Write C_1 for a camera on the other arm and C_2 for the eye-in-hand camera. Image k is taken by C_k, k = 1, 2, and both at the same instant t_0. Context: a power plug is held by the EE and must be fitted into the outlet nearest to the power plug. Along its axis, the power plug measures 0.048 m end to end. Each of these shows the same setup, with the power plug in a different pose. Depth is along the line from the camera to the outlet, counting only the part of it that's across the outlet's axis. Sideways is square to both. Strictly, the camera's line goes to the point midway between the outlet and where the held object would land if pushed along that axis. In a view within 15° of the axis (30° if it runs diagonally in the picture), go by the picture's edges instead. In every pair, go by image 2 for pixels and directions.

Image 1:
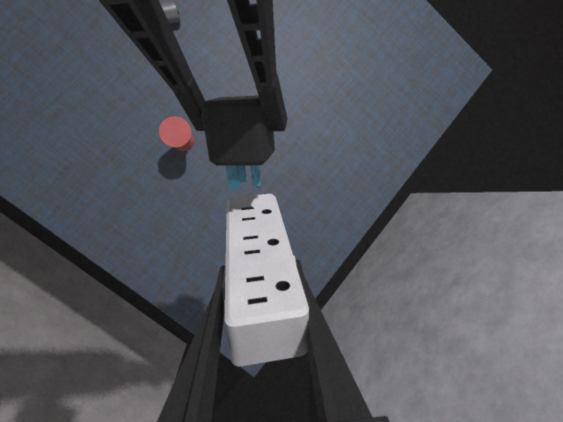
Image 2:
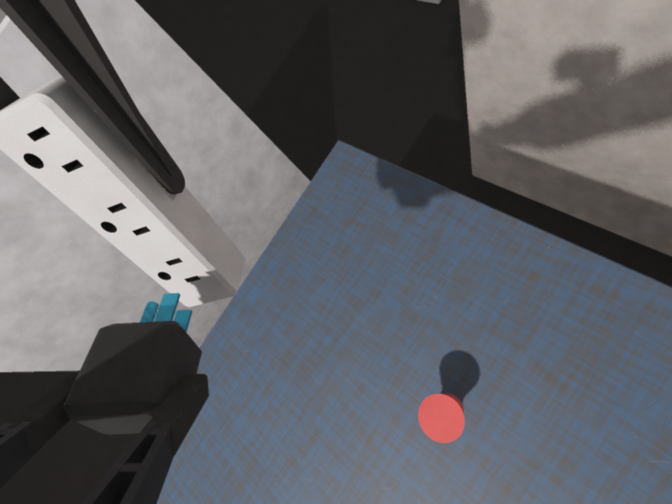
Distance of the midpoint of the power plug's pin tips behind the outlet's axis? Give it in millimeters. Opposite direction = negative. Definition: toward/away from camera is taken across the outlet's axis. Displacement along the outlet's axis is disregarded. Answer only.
-3.8
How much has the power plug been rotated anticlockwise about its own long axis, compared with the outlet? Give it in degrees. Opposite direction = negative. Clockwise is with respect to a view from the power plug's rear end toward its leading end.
-18
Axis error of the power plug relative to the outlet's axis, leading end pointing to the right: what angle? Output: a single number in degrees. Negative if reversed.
-4

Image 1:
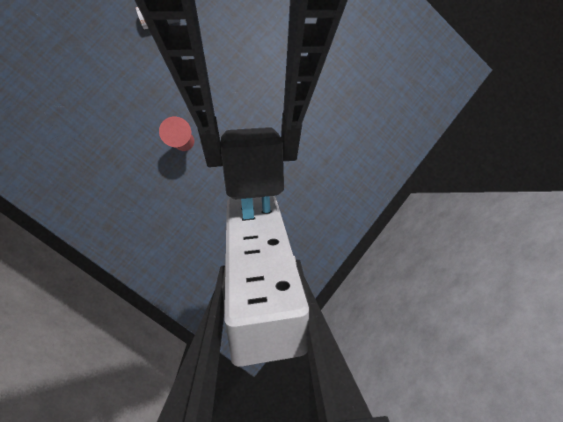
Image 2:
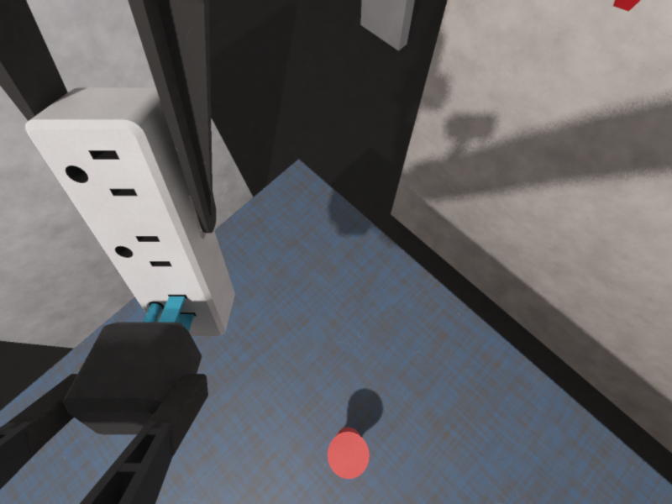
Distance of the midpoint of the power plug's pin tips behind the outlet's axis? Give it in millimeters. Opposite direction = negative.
0.0
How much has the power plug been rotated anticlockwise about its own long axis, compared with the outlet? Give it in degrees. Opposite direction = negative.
0
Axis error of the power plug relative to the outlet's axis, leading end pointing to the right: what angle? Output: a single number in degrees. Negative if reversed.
0

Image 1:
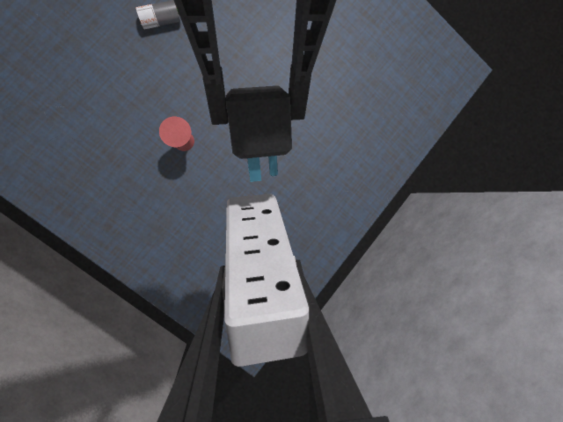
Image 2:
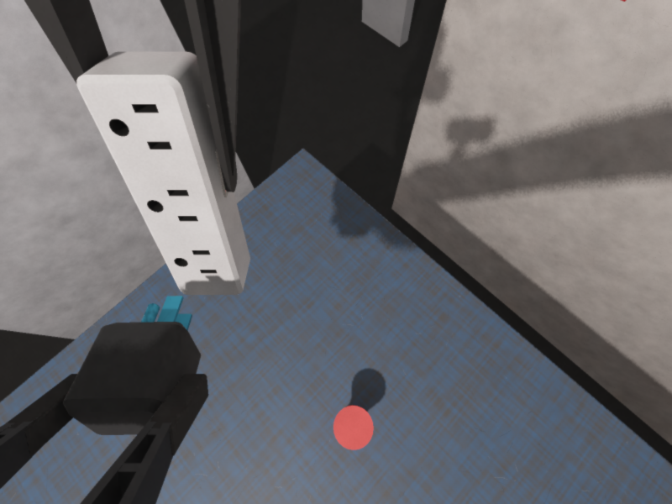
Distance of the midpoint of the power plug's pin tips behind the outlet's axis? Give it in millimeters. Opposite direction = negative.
6.4
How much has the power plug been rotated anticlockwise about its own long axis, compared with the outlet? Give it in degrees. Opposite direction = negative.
0
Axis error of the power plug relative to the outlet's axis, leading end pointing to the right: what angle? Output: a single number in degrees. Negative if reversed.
-1
